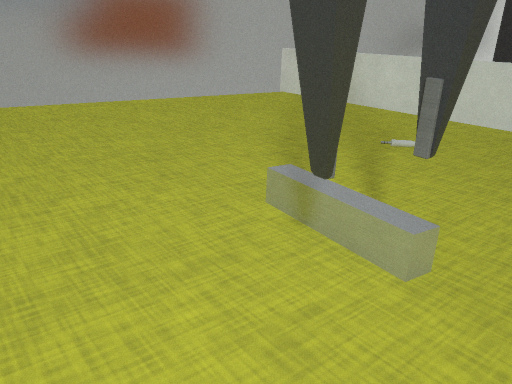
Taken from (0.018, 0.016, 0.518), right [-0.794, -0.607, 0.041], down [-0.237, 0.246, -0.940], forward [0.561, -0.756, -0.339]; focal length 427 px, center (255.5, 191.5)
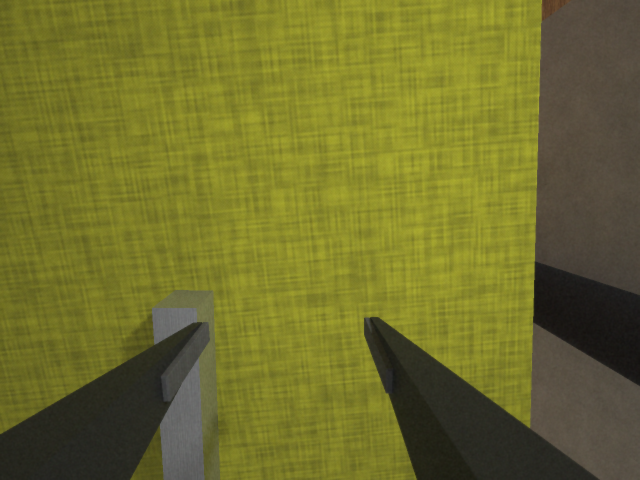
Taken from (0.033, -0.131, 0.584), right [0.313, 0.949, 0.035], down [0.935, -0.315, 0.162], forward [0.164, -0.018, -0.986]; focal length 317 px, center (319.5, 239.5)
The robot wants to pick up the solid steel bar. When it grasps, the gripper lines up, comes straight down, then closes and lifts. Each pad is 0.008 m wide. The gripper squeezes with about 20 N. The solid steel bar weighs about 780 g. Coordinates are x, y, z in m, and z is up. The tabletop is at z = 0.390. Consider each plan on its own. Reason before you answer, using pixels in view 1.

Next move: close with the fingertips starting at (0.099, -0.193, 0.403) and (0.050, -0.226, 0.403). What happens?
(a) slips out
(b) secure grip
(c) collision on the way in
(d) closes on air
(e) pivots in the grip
Open fingertips: (356, 257) and (462, 265)
Their height above the table: 0.013 m
Way in: clear.
The fingers overlap it by 0.017 m from their tips.
They meet a corner or a slope.
That's too steep for friction to hold.
Answer: a

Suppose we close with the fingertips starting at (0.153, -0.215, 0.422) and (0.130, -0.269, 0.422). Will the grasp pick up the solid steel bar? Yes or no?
Open fingertips: (299, 193) and (366, 182)
Their height above the table: 0.032 m
Way in: clear.
Between the pads: nothing. They close 0.002 m short of it.
Answer: No

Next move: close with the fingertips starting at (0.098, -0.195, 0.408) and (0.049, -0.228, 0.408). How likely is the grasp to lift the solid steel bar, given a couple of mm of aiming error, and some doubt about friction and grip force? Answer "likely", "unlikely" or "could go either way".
Open fingertips: (361, 249) and (467, 256)
Their height above the table: 0.018 m
Way in: clear.
The fingers overlap it by 0.012 m from their tips.
They meet a corner or a slope.
That's too steep for friction to hold.
Answer: unlikely

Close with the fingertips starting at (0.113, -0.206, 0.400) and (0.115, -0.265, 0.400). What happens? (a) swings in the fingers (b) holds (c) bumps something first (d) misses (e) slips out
Open fingertips: (343, 247) and (379, 218)
Their height above the table: 0.010 m
Way in: clear.
The fingers overlap it by 0.020 m from their tips.
Width at the pads: 0.027 m
Once gripped, the pads press on it about 20° from head-on.
Weight: about 780 g
Center of mass: (337, 211), 0.025 m horizontally from the middle of where it's gripped
That's more twist than the pads can resist.
Answer: a
